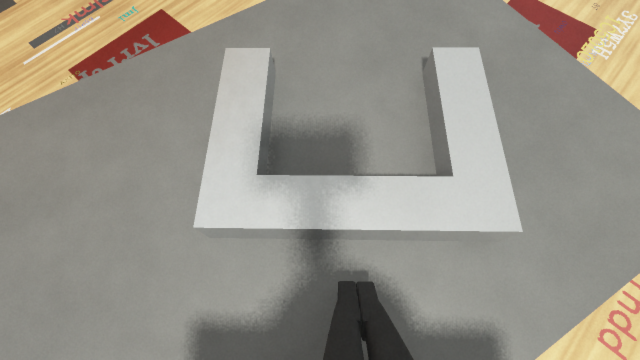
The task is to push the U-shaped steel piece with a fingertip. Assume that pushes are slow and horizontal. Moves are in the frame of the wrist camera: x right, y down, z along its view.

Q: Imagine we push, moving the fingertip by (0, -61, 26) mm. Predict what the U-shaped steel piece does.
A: It slides along with almost no turn.

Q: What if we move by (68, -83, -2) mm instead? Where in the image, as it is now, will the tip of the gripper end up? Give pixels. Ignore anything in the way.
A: (506, 107)
